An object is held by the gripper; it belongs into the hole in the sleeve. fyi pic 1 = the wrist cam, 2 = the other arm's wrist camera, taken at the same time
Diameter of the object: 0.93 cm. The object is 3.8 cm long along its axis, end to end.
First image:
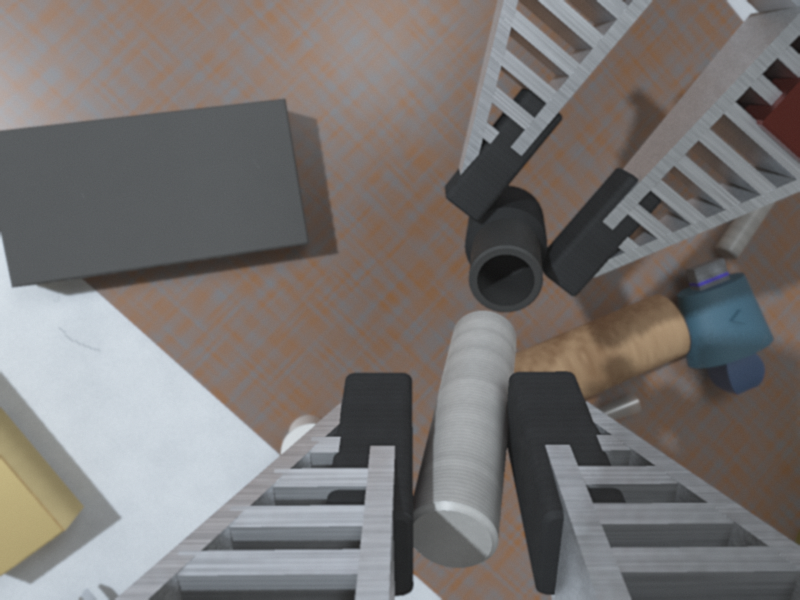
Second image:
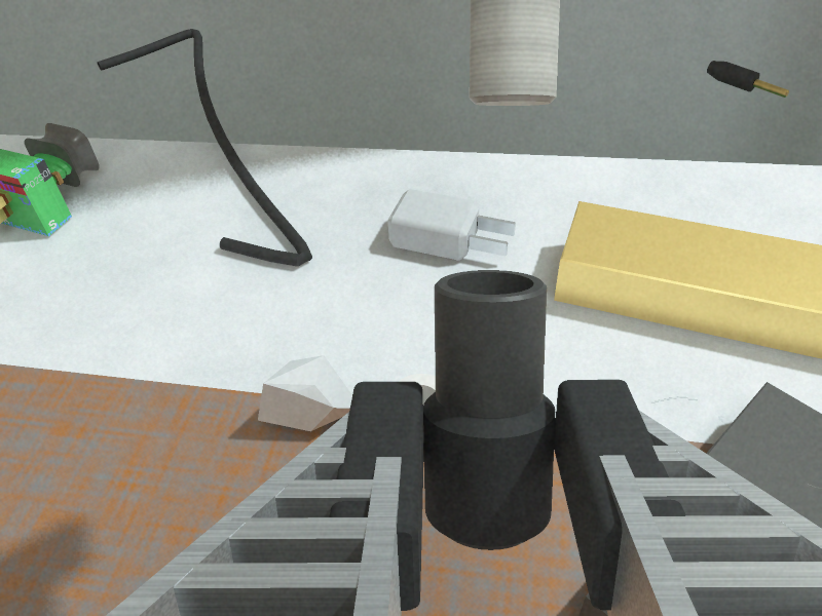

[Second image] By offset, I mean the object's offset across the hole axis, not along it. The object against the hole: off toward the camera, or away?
away
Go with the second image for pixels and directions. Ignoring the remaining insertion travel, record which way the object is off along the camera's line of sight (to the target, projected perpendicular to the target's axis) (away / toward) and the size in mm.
Away, 2 mm
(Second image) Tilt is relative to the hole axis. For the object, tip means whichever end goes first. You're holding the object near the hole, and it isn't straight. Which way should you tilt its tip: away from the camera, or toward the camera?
away
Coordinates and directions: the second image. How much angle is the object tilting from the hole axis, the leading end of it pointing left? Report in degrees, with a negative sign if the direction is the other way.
+0.4
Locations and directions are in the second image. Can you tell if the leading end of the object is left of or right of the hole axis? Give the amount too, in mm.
right, 2 mm
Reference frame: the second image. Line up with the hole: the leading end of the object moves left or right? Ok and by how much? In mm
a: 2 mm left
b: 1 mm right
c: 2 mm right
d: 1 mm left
a
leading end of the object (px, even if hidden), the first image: (484, 336)
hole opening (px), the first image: (505, 280)
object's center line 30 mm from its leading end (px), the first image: (460, 484)
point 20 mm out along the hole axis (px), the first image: (505, 338)
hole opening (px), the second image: (490, 282)
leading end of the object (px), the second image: (512, 103)
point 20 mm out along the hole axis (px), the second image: (492, 98)
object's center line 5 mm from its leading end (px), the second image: (513, 54)
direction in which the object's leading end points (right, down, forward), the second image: [0.00, 0.98, 0.22]
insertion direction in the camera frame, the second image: [0.02, 0.96, 0.29]
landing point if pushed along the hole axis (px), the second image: (508, 278)
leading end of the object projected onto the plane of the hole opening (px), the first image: (488, 280)
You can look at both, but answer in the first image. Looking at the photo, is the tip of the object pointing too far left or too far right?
It's pointing too far right.
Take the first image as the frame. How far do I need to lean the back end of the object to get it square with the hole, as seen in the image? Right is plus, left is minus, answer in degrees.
3.3°
